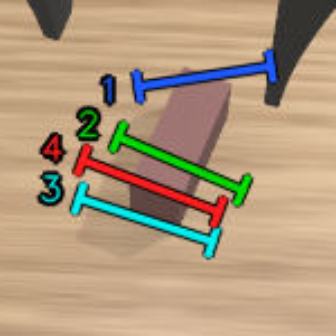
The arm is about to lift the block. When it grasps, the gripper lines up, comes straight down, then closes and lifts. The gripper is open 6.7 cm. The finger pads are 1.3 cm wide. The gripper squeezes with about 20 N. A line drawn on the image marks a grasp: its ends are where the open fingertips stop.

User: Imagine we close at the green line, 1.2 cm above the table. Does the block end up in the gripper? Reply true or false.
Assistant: true
